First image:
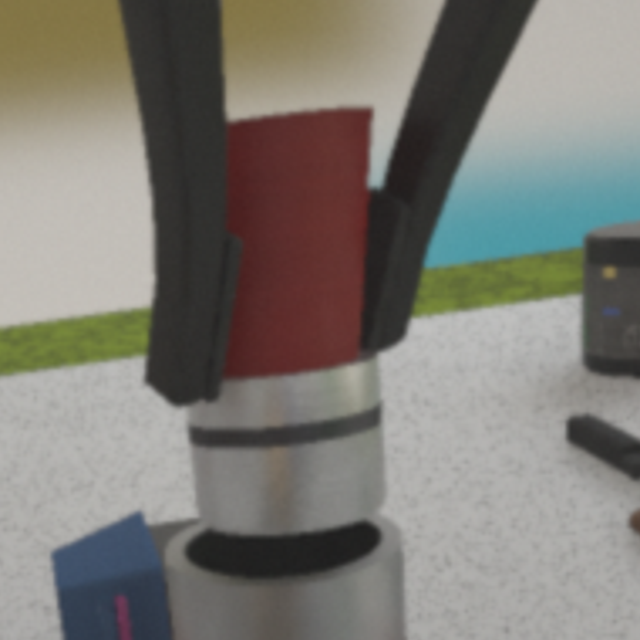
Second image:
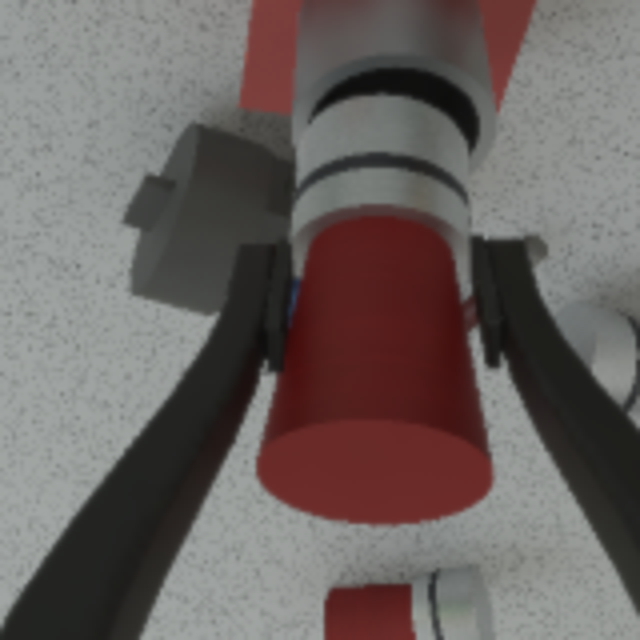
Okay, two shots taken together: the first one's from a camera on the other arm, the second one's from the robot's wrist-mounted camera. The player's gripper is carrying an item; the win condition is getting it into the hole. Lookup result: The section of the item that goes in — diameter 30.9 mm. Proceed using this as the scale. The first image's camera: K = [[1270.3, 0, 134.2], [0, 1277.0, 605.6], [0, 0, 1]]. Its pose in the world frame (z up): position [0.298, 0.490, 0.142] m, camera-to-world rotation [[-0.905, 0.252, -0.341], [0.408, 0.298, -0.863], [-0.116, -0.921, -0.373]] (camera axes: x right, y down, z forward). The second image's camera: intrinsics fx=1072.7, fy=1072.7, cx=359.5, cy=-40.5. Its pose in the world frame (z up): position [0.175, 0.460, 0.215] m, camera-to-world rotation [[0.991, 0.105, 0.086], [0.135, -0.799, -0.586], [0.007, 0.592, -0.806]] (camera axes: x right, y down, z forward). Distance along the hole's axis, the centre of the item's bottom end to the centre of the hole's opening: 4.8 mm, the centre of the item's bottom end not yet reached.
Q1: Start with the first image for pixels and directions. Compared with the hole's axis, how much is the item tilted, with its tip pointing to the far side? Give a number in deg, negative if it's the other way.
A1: -5
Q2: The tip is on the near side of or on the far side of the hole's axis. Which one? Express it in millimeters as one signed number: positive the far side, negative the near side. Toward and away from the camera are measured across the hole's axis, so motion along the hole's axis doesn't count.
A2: +0.9
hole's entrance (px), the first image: [282, 541]
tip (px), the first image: [291, 511]
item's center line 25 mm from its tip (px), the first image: [278, 356]
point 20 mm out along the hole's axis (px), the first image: [272, 422]
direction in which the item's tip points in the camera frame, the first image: [0.12, 0.95, 0.28]
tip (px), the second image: [383, 148]
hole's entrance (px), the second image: [394, 131]
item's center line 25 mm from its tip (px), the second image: [380, 266]
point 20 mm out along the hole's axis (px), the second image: [397, 214]
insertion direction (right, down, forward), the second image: [-0.01, -0.59, 0.81]
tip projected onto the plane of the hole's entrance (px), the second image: [382, 129]
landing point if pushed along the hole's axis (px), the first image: [293, 538]
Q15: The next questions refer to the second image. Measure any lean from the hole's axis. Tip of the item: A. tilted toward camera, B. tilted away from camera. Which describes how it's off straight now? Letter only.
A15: A
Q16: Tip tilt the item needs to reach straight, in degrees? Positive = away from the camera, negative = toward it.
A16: +5°
